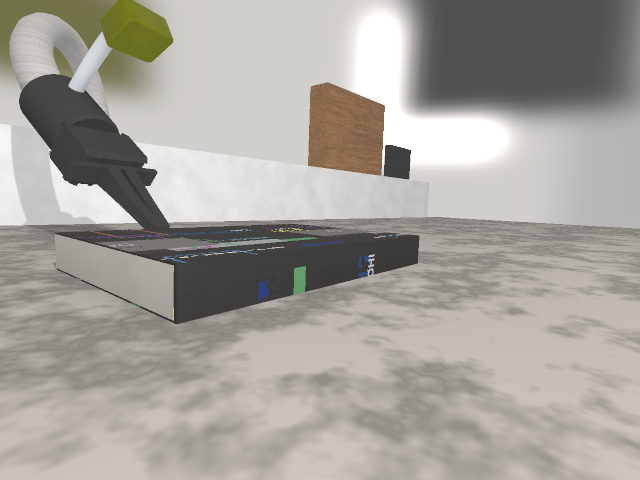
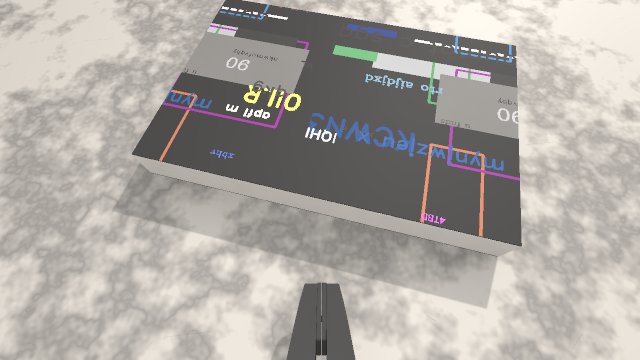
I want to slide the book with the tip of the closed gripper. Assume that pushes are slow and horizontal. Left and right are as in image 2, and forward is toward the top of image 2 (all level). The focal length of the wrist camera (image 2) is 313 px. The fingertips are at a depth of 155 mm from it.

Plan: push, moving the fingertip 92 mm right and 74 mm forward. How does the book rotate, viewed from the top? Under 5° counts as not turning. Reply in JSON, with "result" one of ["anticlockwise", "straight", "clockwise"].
{"result": "anticlockwise"}
